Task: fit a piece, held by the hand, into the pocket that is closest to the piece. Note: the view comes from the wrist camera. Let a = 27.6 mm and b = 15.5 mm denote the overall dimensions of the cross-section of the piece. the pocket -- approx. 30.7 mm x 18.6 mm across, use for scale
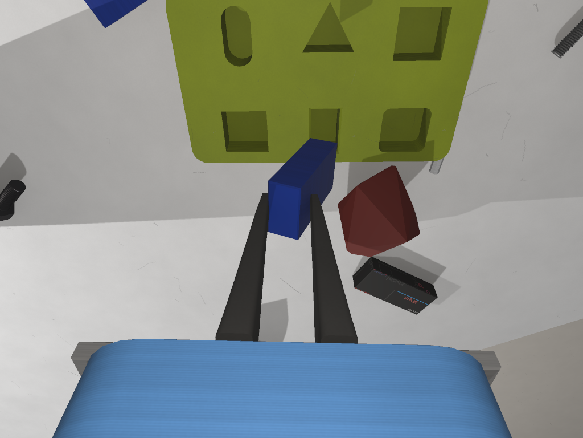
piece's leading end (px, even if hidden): [322, 163]
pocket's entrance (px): [324, 131]
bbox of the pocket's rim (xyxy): [310, 109, 340, 152]
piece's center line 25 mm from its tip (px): [306, 182]
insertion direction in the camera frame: [0.01, -0.61, 0.79]
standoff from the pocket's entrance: 47.9 mm
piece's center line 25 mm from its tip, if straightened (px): [324, 187]
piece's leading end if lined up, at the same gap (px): [329, 168]

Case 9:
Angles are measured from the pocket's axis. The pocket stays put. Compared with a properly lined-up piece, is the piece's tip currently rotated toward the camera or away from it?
The tip is rotated 8.5° away from the camera.

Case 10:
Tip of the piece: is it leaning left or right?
Right.

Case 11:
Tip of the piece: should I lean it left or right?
Left.

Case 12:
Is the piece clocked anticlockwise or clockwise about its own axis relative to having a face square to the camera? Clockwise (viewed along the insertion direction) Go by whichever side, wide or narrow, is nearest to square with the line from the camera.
anticlockwise

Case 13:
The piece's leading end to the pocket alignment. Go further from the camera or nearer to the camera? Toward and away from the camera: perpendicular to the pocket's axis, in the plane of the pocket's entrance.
further

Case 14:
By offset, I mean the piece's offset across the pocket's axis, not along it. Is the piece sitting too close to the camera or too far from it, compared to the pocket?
Too close
